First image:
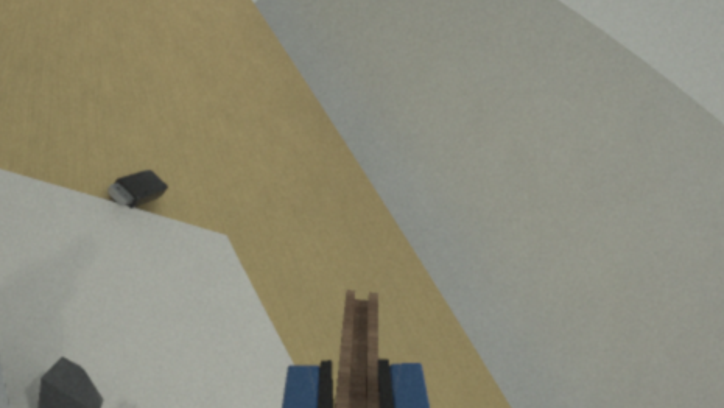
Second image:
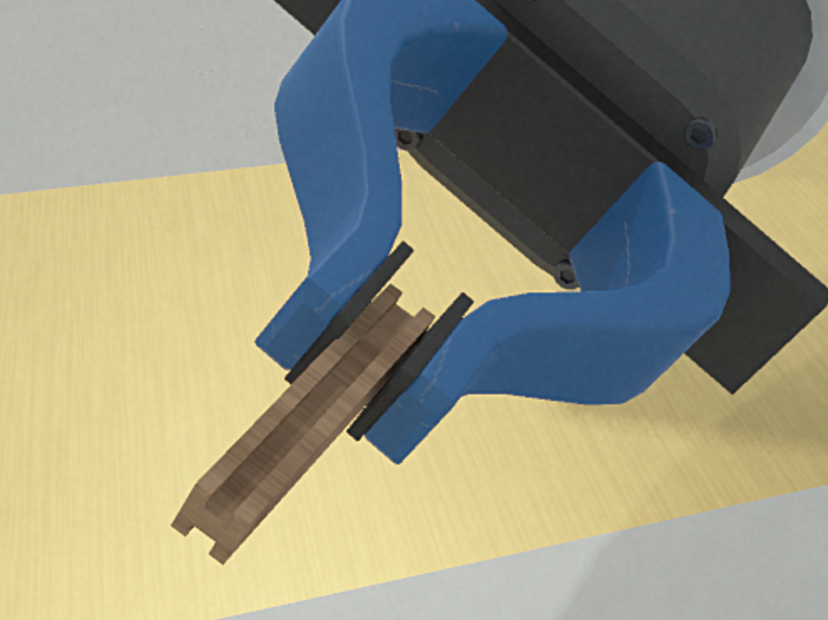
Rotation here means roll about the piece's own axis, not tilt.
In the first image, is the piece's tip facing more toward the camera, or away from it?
Away
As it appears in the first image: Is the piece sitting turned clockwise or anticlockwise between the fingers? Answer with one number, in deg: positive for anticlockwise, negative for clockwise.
-7.0
